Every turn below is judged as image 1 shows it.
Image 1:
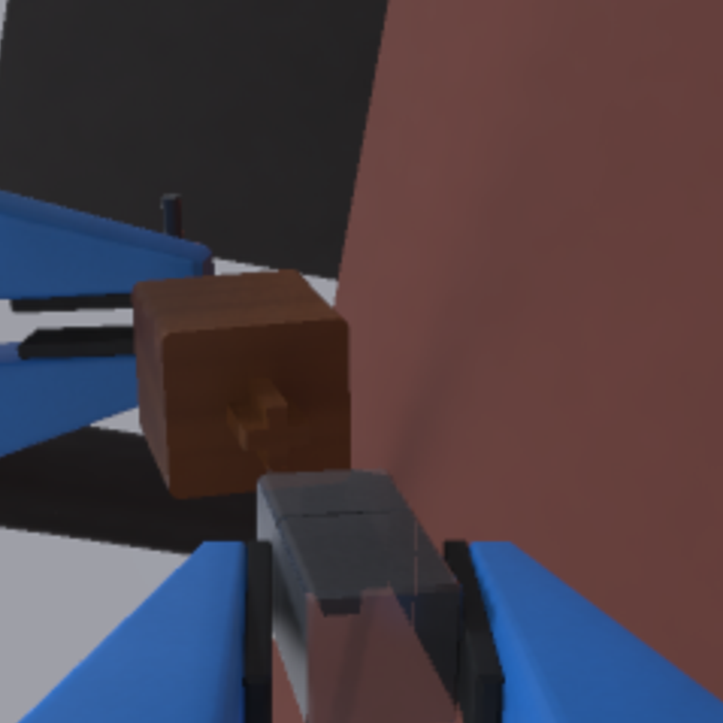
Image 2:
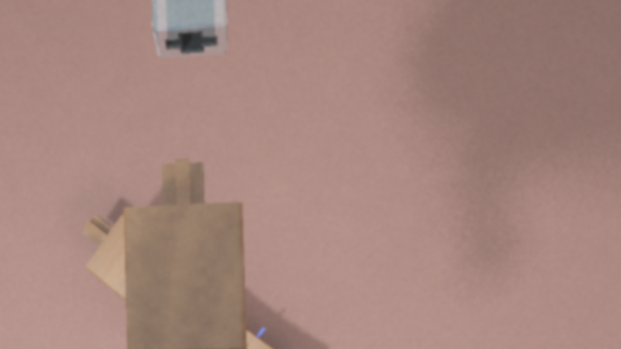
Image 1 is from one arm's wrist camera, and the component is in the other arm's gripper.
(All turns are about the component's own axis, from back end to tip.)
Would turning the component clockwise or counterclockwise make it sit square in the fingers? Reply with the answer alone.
Counterclockwise

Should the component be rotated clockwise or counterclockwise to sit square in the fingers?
Counterclockwise
